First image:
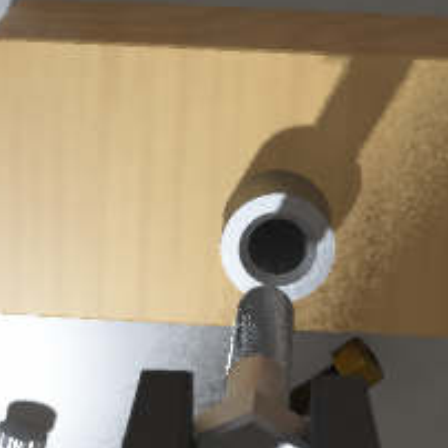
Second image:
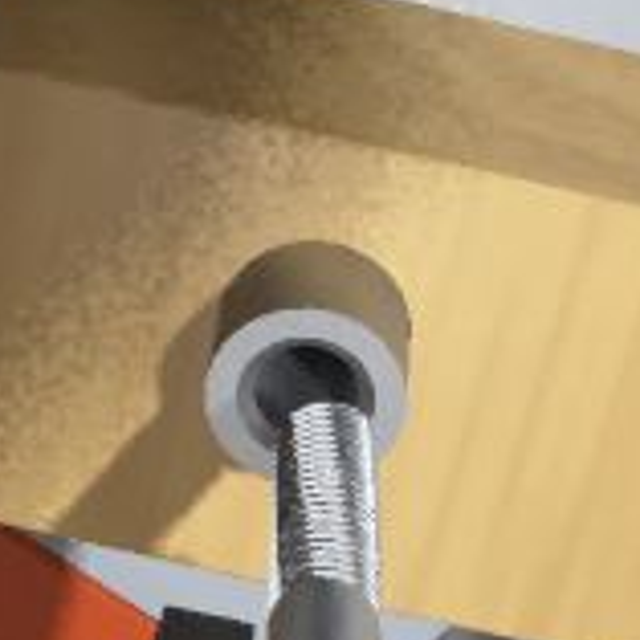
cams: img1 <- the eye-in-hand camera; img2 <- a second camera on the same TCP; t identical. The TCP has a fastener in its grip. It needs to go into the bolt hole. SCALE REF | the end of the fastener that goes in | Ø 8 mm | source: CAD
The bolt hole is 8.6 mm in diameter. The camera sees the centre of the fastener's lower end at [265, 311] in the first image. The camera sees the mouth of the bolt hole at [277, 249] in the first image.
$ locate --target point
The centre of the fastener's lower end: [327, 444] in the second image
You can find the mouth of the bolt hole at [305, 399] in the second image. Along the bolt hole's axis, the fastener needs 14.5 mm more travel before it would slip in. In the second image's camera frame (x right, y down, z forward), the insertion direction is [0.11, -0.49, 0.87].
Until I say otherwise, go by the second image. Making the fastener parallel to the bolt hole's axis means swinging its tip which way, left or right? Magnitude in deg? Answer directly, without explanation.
right, 2°
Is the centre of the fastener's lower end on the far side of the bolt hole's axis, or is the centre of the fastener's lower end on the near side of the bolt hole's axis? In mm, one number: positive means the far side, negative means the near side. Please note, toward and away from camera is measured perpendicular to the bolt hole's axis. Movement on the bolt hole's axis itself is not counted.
-4.0
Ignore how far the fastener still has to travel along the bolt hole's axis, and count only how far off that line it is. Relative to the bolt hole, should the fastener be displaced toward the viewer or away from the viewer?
Away from the viewer
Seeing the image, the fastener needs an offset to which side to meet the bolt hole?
The left
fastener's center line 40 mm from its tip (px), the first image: [252, 433]
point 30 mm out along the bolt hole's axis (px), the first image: [280, 322]
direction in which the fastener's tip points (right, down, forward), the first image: [0.09, -0.38, 0.92]
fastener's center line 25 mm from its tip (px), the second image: [323, 619]
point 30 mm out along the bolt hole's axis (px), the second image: [283, 591]
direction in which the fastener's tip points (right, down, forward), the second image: [0.07, -0.49, 0.87]
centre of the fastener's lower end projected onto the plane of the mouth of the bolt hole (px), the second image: [335, 358]
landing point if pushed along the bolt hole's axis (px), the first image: [265, 276]
